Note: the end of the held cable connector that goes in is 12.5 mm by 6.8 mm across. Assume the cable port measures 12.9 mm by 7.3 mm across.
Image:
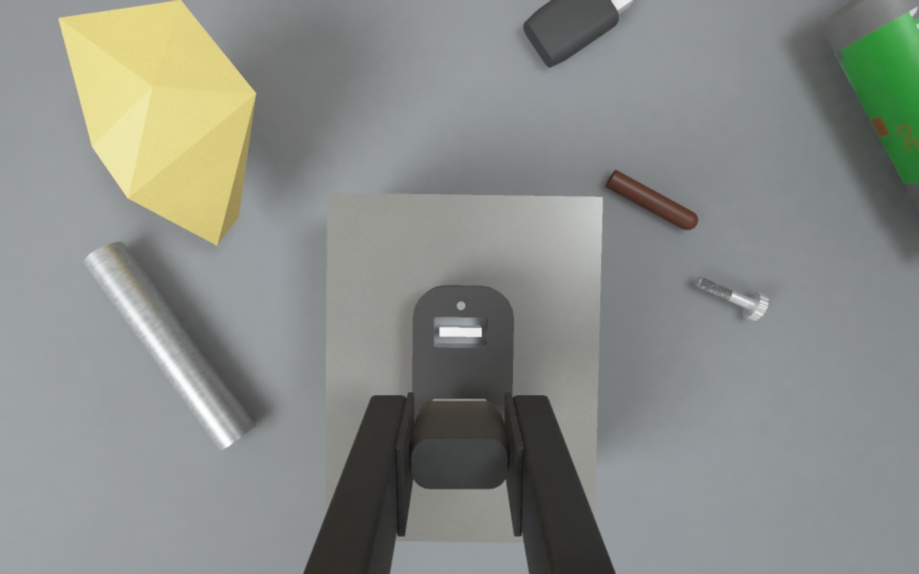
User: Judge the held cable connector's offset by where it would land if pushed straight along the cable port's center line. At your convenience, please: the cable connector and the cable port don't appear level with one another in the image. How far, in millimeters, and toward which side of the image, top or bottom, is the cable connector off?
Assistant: Toward the bottom, 18.3 mm
